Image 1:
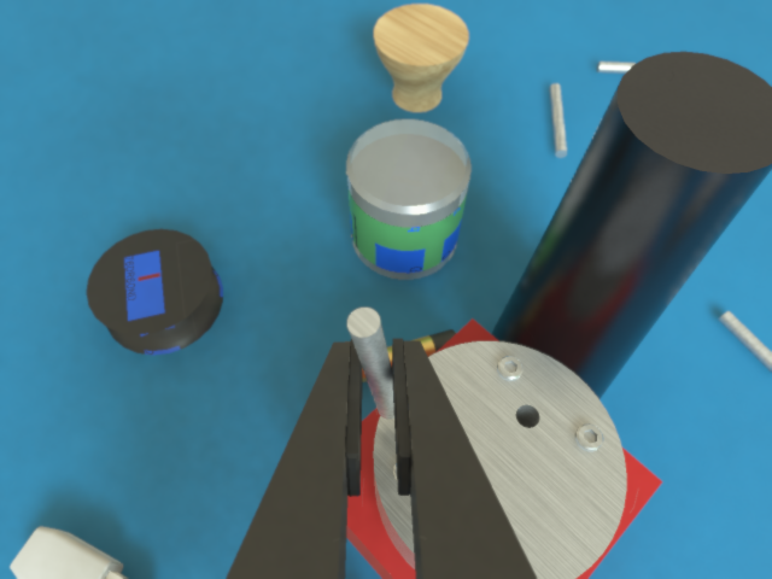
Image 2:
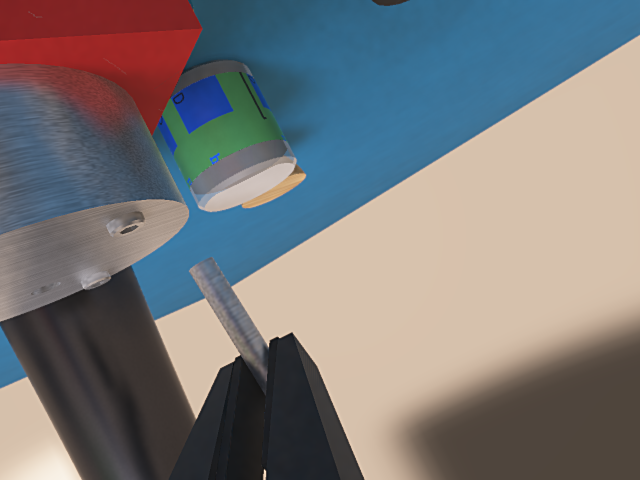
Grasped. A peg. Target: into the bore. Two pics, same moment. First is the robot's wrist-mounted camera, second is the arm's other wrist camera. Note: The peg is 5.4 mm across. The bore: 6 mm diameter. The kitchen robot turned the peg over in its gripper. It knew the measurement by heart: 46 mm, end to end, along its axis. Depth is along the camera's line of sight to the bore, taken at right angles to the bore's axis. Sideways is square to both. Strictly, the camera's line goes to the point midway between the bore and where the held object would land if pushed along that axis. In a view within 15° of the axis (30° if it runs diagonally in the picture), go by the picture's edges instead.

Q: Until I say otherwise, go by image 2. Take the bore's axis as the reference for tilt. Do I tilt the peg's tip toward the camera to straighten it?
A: Yes.
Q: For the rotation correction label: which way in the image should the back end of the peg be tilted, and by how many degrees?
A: Left, 5°
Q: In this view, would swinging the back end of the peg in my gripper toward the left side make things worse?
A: No
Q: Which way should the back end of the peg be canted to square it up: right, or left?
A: It should be canted left.
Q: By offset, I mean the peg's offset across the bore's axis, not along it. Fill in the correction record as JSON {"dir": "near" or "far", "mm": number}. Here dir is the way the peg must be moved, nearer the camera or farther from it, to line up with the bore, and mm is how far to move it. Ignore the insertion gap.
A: {"dir": "far", "mm": 19.4}
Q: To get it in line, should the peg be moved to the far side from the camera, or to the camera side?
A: To the far side from the camera, 19.4 mm.
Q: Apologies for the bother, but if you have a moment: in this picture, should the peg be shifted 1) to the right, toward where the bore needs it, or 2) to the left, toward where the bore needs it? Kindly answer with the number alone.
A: 2
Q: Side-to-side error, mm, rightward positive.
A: 29.0 mm
